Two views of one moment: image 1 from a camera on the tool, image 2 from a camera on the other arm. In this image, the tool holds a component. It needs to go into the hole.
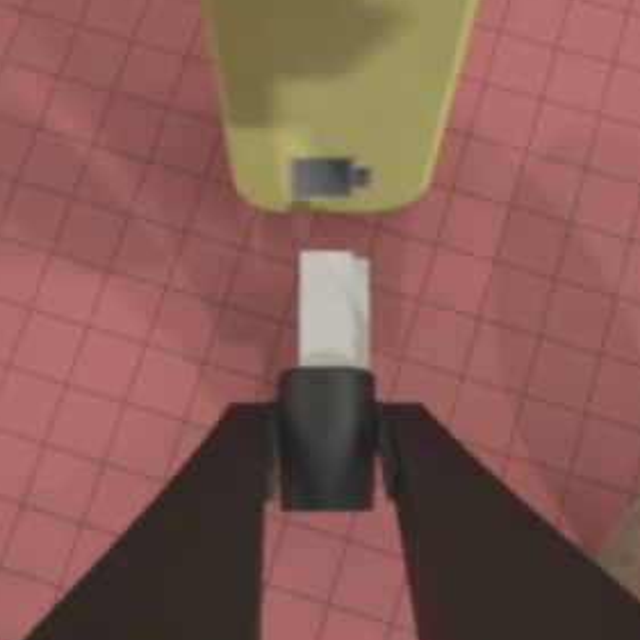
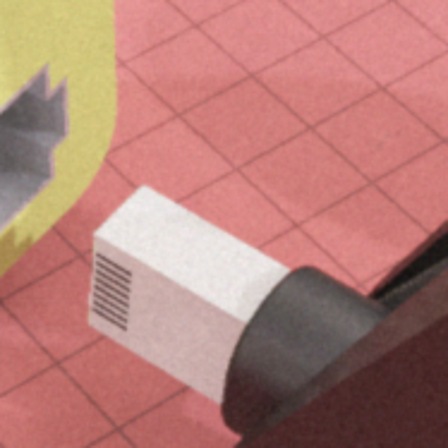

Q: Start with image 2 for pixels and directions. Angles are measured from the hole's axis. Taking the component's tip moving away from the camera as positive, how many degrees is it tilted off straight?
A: -3°
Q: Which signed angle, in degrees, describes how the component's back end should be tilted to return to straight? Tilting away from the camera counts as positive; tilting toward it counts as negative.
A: -3°
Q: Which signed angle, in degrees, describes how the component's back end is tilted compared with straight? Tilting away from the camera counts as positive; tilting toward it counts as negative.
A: +3°
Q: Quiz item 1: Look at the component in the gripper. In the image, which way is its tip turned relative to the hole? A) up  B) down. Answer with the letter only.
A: A
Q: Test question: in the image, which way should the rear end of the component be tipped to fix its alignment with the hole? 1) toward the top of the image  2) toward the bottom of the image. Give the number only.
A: 1
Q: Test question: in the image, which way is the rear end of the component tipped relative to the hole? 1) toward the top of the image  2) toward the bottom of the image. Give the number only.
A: 2
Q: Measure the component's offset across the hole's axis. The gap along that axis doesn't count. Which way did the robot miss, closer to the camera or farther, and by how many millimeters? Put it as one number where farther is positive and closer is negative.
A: +6.1 mm
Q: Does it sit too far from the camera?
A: Yes.
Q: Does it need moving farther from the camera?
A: No.
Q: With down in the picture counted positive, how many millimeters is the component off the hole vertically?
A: 3.9 mm
